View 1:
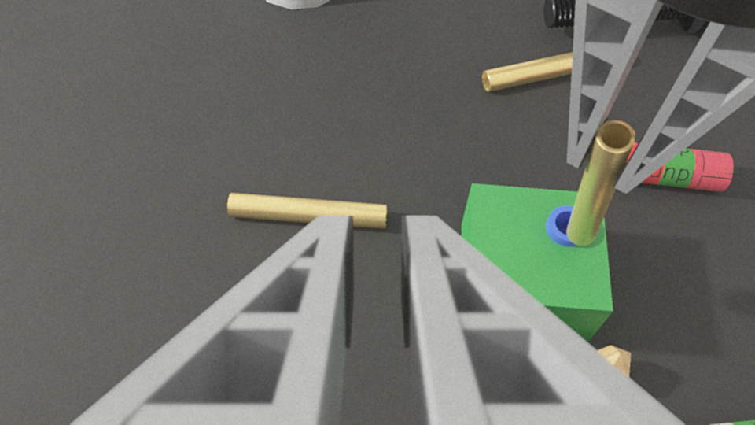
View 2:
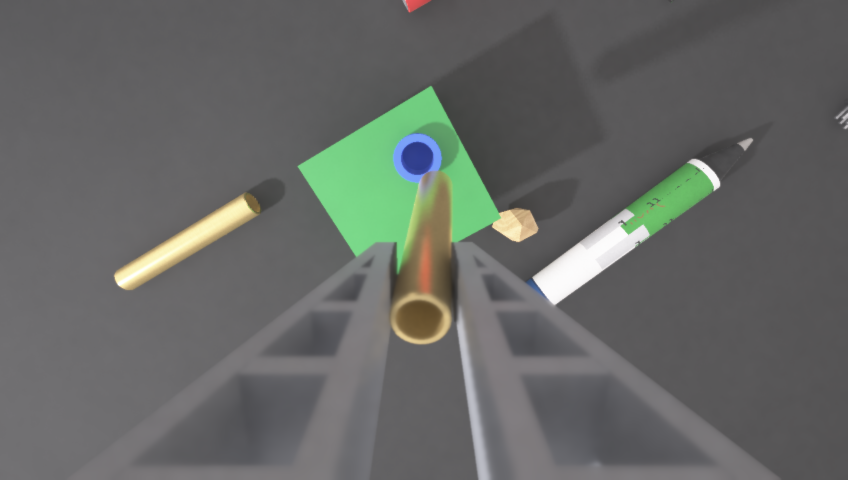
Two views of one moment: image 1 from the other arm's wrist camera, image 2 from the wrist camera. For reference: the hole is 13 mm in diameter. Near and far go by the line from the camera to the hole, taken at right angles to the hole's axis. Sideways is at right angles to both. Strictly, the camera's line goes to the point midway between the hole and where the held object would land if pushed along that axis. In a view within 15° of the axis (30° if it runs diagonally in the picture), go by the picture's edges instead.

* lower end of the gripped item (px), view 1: (581, 232)
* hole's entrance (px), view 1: (569, 223)
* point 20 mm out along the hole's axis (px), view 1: (581, 200)
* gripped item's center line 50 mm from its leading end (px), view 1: (600, 179)
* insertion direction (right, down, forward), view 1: [-0.02, 0.50, 0.86]
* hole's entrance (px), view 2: (417, 158)
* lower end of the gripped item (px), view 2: (435, 186)
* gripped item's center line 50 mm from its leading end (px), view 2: (428, 247)
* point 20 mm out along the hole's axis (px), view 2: (416, 164)
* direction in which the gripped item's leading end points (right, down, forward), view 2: [0.06, -0.44, 0.90]
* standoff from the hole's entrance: 1.2 cm
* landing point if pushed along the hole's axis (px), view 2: (434, 181)
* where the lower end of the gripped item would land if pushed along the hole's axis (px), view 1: (574, 245)
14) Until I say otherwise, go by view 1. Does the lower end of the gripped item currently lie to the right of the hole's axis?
yes
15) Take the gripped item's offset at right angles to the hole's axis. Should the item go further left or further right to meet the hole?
left
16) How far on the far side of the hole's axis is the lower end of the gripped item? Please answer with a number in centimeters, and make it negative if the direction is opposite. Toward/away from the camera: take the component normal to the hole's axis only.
-0.9
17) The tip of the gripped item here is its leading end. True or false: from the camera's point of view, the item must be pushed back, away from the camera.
True
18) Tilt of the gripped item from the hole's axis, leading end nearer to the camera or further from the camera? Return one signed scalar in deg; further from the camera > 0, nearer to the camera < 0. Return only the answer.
9.1
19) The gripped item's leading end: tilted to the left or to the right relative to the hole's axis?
right
